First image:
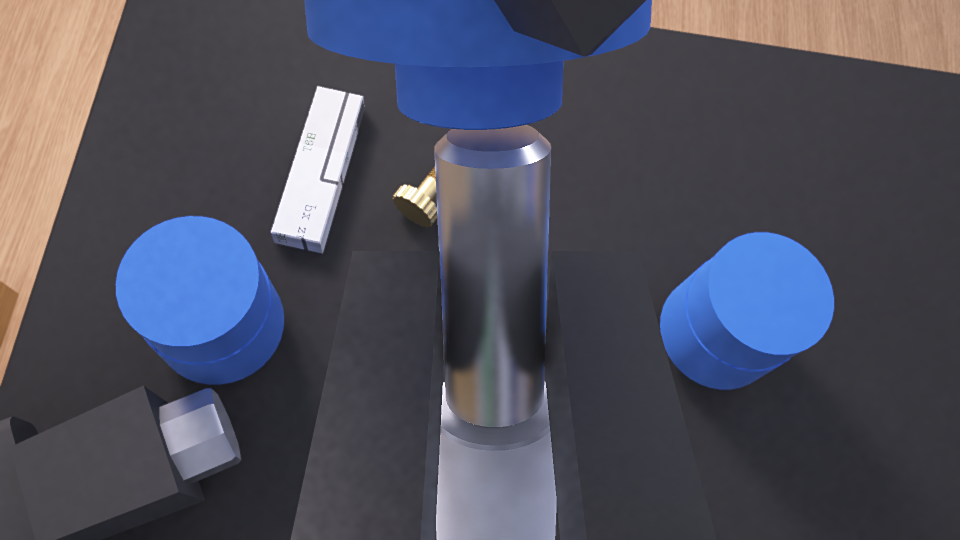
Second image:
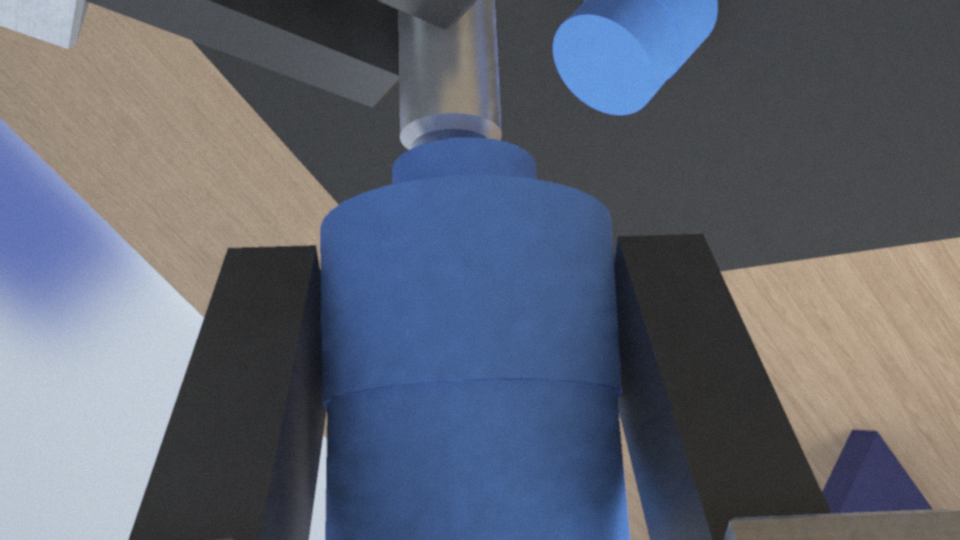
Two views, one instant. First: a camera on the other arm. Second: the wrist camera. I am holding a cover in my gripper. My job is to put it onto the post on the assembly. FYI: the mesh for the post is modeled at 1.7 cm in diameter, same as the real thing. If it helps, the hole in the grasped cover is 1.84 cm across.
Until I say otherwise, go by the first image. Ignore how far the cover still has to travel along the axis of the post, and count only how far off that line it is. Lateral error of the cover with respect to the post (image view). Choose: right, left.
Left
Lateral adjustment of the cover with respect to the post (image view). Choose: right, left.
Right
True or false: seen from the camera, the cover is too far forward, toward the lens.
False
